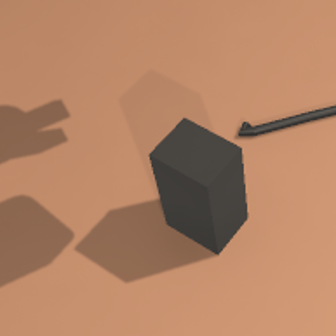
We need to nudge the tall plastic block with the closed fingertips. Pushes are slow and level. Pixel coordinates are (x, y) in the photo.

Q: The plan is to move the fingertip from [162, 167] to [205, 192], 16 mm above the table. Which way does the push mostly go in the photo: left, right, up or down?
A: right

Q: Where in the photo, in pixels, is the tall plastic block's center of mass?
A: [201, 188]

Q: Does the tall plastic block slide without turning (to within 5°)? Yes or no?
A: No
